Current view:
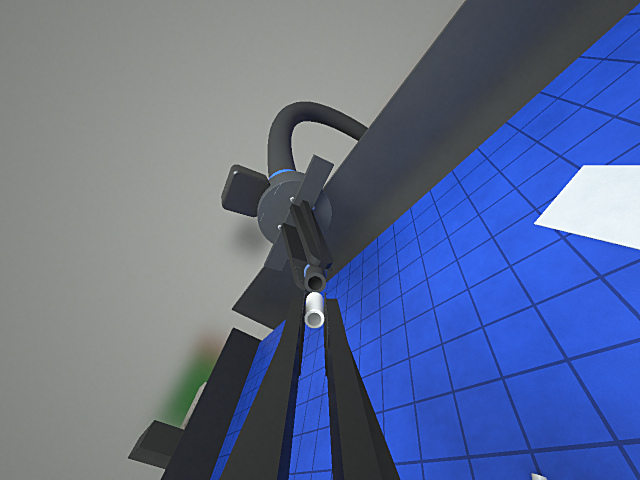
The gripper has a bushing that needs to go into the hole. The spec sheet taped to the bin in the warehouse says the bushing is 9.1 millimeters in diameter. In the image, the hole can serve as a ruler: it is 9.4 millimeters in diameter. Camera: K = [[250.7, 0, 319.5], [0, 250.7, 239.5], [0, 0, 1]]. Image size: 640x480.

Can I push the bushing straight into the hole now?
Yes. It's lined up and straight, so guide it straight in.

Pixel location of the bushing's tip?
x=314, y=300

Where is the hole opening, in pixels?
x=315, y=283

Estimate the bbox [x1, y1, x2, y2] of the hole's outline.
[307, 276, 322, 290]

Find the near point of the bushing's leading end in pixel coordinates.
x=315, y=292

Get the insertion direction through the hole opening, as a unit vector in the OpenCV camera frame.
[-0.01, -0.16, 0.99]

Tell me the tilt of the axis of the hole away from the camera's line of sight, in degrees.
19.1 deg

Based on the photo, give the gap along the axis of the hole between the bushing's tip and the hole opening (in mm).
27.7 mm

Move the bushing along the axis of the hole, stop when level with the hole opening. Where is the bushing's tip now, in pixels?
x=315, y=283

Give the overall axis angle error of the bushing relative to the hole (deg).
0.0 deg
